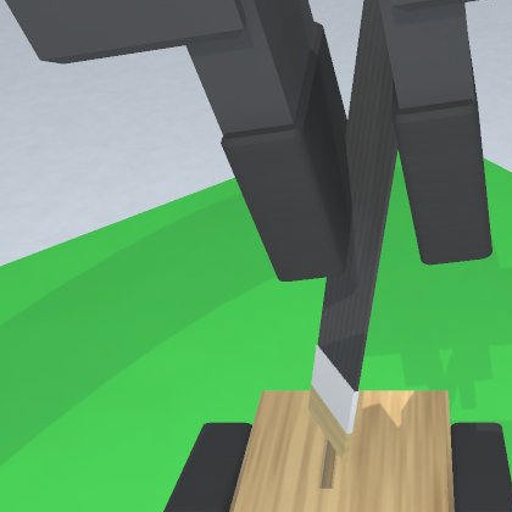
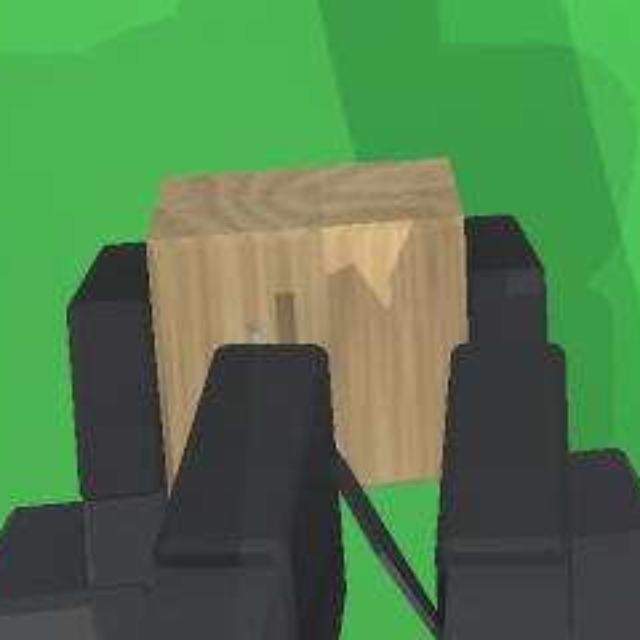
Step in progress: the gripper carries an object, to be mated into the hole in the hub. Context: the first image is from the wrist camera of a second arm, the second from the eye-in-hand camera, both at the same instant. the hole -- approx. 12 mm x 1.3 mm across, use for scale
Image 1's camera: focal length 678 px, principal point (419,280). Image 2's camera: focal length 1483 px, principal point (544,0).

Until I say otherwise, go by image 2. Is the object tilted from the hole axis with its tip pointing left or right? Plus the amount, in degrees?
Left, 9°

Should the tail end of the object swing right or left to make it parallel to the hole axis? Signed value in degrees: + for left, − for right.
+9

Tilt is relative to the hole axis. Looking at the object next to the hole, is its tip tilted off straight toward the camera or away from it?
Its tip is tilted off away from the camera.

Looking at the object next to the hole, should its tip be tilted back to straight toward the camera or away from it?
Its tip should be tilted back toward the camera.

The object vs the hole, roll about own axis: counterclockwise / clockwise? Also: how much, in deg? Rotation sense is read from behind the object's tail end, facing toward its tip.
Counterclockwise, 29°

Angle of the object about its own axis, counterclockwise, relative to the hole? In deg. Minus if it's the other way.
+29

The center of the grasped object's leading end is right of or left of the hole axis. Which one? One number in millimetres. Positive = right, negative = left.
-0.3

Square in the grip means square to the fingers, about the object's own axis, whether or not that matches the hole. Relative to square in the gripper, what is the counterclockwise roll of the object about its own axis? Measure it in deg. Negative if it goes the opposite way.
+33
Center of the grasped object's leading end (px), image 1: (326,433)
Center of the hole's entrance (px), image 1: (330,449)
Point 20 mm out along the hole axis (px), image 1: (317,331)
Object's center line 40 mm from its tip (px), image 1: (372,125)
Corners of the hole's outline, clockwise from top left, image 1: (330,416), (340,416), (331,486), (320,486)
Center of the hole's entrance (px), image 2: (288,357)
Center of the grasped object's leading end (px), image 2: (285,374)
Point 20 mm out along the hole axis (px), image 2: (286,482)
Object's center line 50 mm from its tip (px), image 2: (424,612)
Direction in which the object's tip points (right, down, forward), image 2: [-0.32, -0.02, 0.95]
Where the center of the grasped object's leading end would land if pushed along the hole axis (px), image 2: (285,357)
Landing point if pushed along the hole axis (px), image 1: (328,449)
